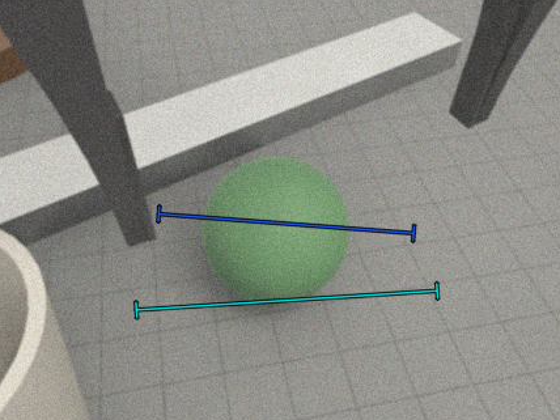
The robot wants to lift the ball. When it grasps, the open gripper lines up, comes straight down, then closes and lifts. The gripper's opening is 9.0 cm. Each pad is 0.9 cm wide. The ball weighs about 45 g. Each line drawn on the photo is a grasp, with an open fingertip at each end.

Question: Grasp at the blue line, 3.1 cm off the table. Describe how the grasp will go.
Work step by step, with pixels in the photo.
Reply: Open fingertips: [158, 214] and [413, 233]
Way in: clear.
The fingers overlap it by 2.2 cm from their tips.
Width at the pads: 5.0 cm
Once gripped, the pads press on it about 10° from head-on.
Weight: about 45 g
Center of mass: [275, 231], 0.1 cm horizontally from the middle of where it's gripped
The pads can hold that.
Answer: It's held firmly, and lifts cleanly.
